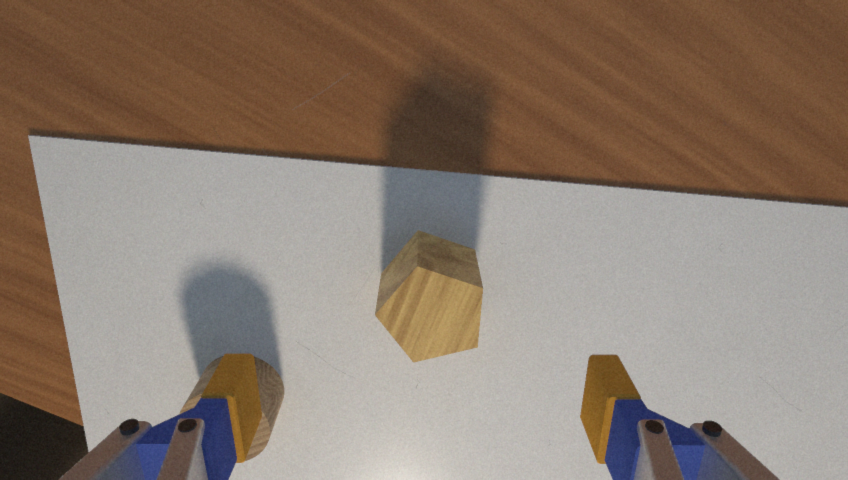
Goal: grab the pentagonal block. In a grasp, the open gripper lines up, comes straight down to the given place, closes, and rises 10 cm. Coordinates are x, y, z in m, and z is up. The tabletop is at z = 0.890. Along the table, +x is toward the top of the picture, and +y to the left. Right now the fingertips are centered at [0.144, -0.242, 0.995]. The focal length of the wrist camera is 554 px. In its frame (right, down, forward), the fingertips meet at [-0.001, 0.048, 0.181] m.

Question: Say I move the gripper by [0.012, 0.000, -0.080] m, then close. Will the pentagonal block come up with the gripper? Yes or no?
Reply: Yes

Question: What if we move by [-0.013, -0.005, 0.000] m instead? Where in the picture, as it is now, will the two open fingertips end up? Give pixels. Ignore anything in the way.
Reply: [279, 418] and [595, 419]

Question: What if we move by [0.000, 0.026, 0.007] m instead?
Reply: [167, 401] and [506, 402]

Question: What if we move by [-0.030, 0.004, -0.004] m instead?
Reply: [261, 446] and [560, 446]

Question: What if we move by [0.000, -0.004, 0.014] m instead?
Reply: [260, 415] and [610, 416]

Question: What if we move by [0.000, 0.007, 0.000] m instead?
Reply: [237, 386] and [563, 387]

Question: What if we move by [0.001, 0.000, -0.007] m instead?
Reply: [263, 370] and [578, 371]

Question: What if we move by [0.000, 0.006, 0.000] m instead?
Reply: [241, 386] and [566, 387]
